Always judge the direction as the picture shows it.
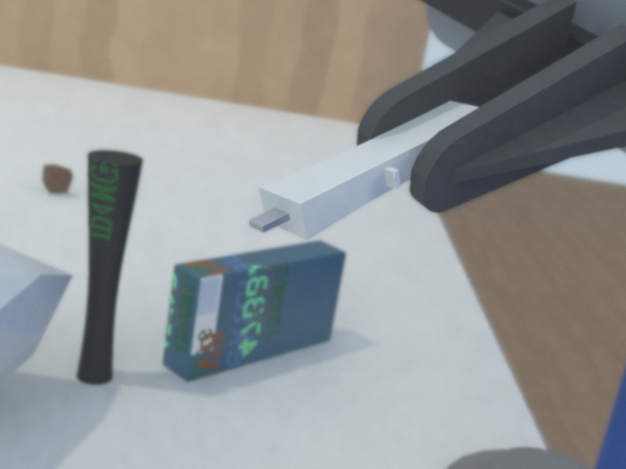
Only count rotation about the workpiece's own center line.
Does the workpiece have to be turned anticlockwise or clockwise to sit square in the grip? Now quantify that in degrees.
Clockwise, 18.2 degrees
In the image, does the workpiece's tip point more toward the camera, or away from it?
Toward
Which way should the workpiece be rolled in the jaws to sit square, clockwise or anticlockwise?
Clockwise
